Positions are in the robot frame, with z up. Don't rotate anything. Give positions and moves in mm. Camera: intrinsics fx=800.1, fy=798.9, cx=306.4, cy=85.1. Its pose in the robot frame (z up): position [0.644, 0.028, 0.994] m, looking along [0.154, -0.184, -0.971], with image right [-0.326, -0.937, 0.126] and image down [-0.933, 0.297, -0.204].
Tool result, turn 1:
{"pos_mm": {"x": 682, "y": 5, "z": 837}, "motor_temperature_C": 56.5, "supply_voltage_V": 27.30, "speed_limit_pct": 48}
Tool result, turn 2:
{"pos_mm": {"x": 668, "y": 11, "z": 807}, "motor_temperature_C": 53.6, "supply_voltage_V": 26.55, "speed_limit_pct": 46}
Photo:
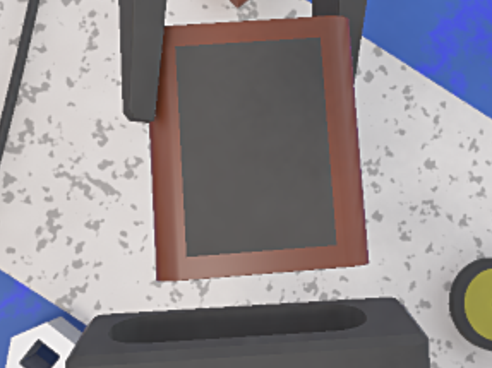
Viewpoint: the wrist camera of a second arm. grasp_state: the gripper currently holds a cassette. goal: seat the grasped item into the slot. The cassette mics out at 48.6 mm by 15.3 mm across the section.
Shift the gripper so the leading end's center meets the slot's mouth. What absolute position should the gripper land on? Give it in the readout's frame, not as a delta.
{"x": 661, "y": 20, "z": 825}
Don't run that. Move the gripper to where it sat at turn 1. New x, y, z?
{"x": 682, "y": 5, "z": 837}
